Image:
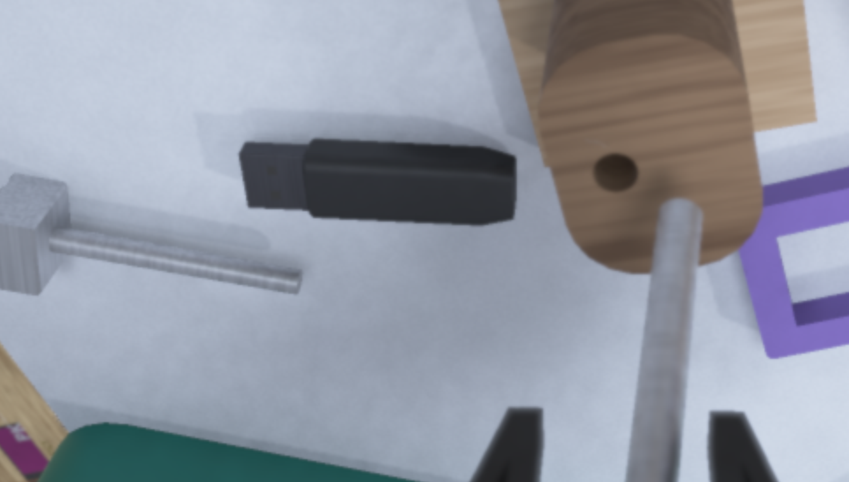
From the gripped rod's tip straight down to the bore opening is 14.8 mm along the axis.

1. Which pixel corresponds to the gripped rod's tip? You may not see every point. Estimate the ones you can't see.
[680, 214]
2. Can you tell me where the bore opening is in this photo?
[615, 173]
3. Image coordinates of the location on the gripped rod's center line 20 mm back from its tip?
[665, 351]
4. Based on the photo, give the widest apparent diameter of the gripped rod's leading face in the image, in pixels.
43
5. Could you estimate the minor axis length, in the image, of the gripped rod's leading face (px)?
30
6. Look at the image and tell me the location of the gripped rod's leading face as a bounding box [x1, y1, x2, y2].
[658, 198, 702, 229]
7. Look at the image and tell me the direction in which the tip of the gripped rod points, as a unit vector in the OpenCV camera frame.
[0.11, -0.74, 0.66]
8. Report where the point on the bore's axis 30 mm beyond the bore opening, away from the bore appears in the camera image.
[611, 321]
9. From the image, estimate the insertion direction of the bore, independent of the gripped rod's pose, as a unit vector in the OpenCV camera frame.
[0.01, -0.59, 0.80]
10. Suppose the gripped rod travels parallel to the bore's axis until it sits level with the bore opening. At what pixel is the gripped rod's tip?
[676, 149]
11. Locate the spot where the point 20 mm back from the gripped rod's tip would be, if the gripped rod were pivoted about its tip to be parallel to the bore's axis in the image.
[686, 324]
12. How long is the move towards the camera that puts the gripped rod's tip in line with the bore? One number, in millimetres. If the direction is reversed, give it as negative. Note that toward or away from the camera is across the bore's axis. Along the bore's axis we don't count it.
-3.4
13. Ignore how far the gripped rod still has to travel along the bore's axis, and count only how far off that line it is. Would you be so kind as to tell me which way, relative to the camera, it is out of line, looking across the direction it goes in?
Toward the camera
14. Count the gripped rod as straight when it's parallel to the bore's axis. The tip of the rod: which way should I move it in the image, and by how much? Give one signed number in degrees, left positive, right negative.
6.0°
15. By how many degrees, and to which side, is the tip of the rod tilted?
6.0° to the right
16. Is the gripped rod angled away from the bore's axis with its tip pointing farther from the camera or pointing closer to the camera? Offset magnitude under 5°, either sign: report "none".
closer
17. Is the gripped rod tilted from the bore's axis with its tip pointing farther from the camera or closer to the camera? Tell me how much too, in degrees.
11.5° closer
